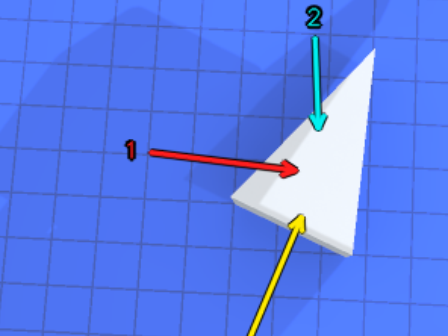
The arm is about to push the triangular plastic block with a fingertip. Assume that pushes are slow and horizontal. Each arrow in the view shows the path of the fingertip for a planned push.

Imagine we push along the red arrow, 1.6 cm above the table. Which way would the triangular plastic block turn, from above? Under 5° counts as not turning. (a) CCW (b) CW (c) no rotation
a
